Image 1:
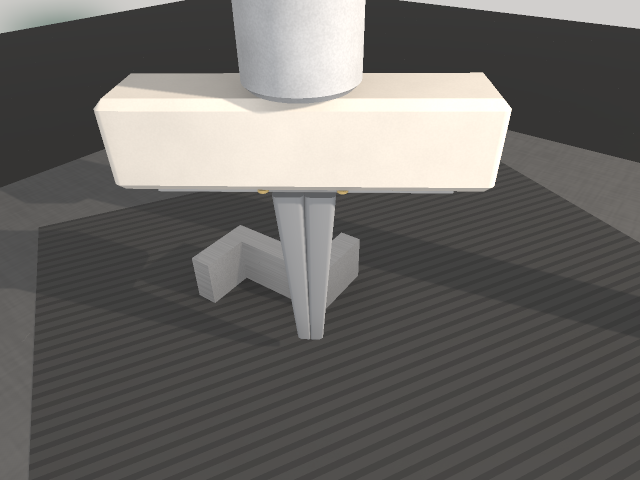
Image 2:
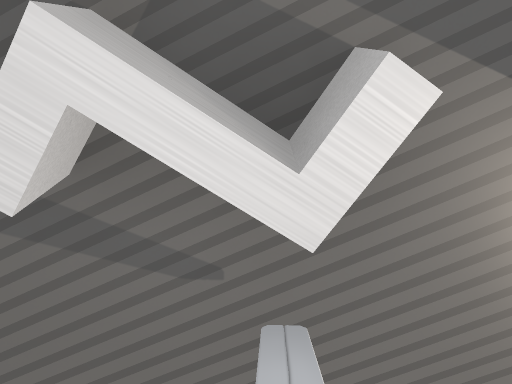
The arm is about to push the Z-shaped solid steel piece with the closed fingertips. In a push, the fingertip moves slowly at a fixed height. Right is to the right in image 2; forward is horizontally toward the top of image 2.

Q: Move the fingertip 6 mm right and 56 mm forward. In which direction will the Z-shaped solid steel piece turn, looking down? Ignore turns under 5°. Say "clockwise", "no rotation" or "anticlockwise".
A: anticlockwise

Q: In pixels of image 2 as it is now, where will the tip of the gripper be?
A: [311, 159]

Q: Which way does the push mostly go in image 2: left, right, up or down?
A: up

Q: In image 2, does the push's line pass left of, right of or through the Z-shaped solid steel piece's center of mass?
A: Right of it
